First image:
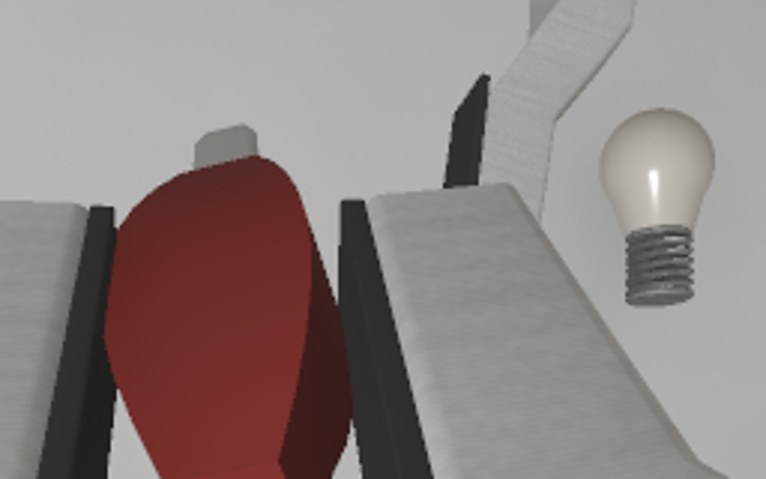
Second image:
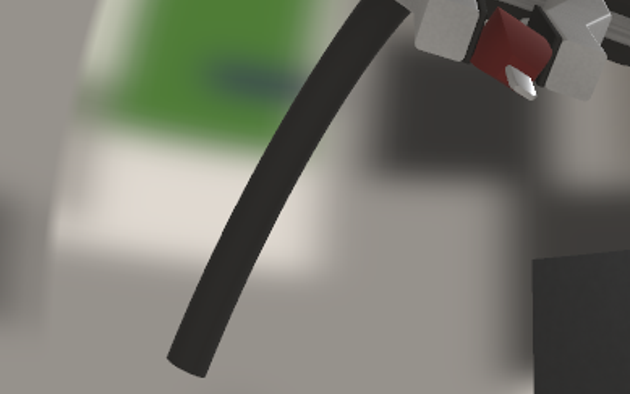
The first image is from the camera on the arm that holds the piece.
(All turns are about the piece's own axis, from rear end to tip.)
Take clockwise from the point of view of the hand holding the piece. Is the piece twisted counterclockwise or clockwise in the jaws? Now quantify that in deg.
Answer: Counterclockwise, 15°

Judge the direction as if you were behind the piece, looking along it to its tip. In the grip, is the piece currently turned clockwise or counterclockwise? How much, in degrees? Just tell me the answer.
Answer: Counterclockwise, 15°

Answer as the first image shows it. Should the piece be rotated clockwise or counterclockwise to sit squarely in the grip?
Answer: Clockwise
